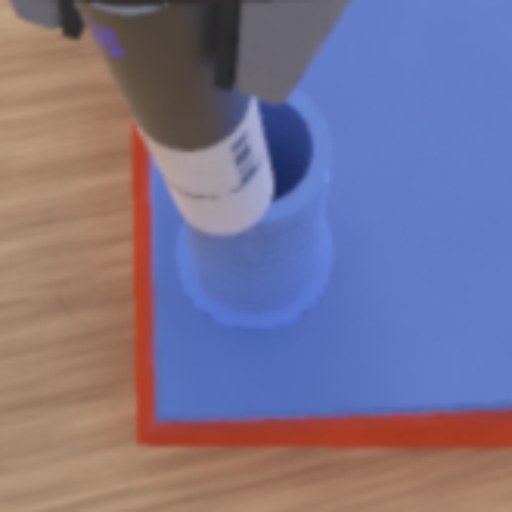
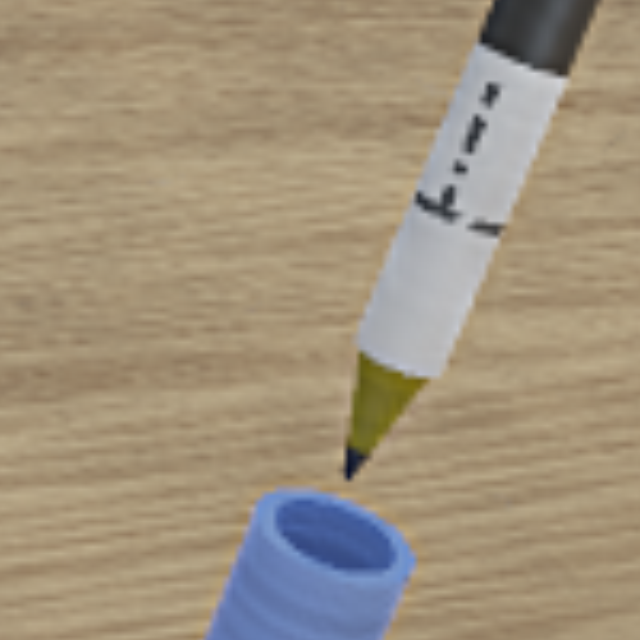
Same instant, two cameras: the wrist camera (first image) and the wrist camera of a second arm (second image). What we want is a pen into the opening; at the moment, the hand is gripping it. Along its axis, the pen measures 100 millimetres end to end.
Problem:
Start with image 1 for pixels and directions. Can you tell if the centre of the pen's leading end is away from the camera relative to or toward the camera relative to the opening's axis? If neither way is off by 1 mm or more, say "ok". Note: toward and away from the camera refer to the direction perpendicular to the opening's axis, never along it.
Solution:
toward

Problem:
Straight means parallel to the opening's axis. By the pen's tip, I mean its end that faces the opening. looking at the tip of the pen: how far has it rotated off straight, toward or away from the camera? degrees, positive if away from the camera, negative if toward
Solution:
+6°

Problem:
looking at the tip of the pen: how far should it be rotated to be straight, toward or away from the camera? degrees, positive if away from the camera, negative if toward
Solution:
-6°

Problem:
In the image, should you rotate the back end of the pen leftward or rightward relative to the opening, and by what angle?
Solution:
Rightward, 3°

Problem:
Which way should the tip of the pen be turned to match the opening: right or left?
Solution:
Left
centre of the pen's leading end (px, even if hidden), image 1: [233, 216]
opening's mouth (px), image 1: [252, 148]
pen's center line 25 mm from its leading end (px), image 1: [216, 166]
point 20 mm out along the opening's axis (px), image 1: [251, 84]
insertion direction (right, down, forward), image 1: [0.06, 0.26, 0.96]
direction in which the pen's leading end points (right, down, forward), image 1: [0.11, 0.15, 0.98]
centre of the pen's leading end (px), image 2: [346, 477]
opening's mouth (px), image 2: [335, 536]
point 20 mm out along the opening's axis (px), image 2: [395, 387]
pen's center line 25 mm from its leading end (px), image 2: [427, 286]
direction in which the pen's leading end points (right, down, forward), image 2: [-0.34, 0.89, 0.30]
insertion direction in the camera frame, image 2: [-0.30, 0.86, 0.41]
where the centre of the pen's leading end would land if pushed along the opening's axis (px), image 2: [339, 496]
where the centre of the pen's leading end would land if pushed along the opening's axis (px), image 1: [234, 223]
